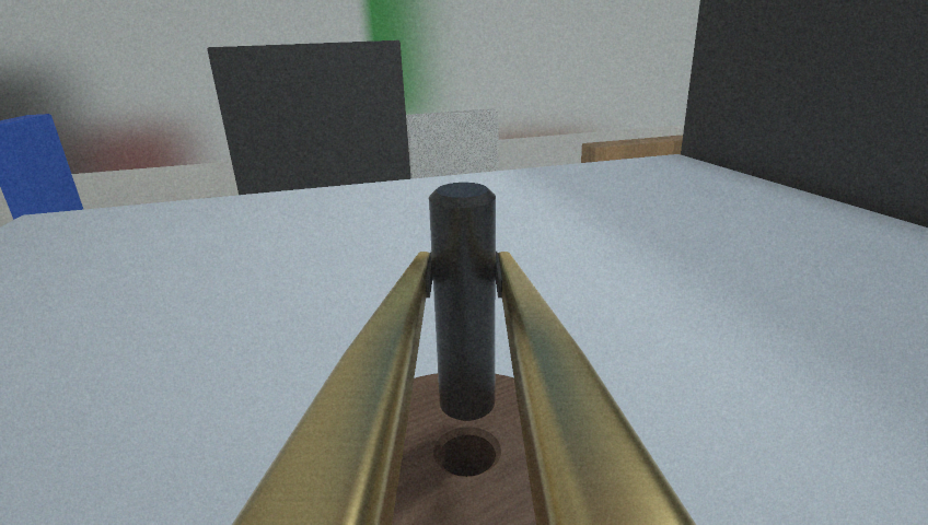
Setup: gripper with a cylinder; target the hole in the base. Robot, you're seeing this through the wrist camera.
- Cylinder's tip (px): (467, 406)
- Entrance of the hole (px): (467, 450)
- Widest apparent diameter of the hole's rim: 56 px
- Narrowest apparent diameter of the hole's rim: 41 px
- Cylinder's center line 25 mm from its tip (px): (465, 340)
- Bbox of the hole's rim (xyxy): [439, 430, 495, 471]
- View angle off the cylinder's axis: 49°
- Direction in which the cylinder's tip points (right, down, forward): [0.02, 0.91, 0.42]
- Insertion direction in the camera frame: [0.04, 0.92, 0.39]

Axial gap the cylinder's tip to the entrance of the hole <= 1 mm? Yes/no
No
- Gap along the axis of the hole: 12.6 mm
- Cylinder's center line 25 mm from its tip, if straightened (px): (464, 338)
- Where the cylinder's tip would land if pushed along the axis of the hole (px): (468, 437)

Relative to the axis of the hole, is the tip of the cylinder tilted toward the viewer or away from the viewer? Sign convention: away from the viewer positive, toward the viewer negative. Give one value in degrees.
2

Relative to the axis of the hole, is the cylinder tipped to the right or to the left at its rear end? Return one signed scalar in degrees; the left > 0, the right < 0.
-1

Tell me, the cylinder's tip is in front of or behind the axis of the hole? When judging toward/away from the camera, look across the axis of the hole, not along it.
Behind

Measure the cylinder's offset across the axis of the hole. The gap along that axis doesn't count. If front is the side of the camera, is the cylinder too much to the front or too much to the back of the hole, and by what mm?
Too much to the back, 5.9 mm.
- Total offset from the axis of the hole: 6.0 mm
